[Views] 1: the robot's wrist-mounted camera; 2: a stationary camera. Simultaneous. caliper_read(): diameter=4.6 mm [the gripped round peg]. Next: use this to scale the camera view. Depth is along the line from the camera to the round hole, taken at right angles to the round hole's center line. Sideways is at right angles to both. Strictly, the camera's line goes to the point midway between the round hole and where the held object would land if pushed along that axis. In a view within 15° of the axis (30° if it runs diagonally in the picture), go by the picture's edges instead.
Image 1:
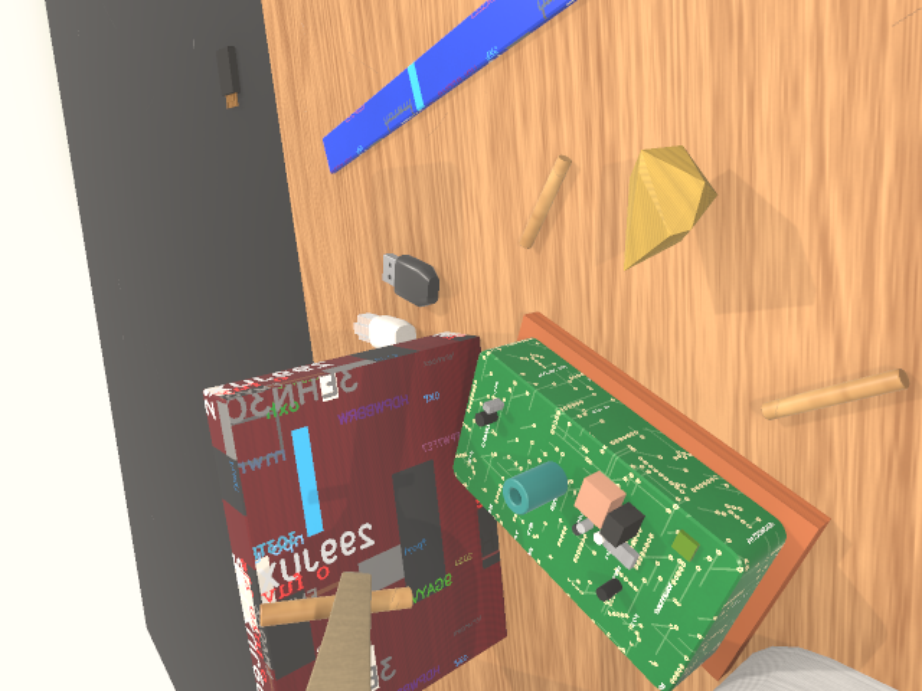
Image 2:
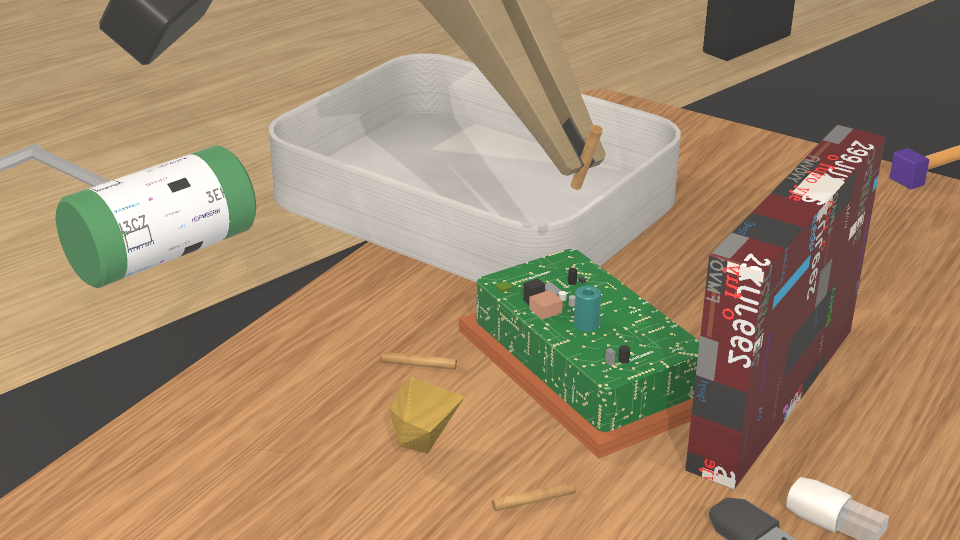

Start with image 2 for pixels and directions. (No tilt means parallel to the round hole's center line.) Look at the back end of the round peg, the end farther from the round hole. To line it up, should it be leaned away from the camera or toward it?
Away

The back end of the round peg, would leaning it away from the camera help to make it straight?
Yes

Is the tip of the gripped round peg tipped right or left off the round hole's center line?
left

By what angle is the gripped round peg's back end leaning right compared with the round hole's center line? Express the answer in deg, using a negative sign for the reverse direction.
12

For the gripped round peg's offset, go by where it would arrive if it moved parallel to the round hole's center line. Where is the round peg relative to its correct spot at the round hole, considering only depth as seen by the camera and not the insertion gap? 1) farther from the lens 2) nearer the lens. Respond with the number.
1

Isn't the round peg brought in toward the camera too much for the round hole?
No

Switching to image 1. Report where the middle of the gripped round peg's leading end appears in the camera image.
[410, 597]

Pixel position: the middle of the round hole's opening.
[514, 497]

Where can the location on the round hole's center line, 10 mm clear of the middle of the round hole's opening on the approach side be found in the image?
[487, 509]

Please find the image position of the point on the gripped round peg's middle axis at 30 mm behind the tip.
[274, 613]

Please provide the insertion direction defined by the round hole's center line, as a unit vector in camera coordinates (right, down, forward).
[0.77, -0.20, 0.60]

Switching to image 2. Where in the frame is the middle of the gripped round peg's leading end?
[575, 185]

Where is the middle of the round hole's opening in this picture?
[588, 291]

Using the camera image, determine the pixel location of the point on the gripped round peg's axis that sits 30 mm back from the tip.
[595, 134]

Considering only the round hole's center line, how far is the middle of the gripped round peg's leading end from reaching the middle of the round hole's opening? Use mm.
43.8 mm

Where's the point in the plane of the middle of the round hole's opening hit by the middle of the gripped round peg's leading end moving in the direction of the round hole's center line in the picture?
[571, 278]

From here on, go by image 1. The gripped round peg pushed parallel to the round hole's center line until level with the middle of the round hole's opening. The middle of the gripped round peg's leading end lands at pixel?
[544, 527]

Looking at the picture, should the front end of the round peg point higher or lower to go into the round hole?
higher

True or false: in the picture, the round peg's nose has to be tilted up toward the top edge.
True
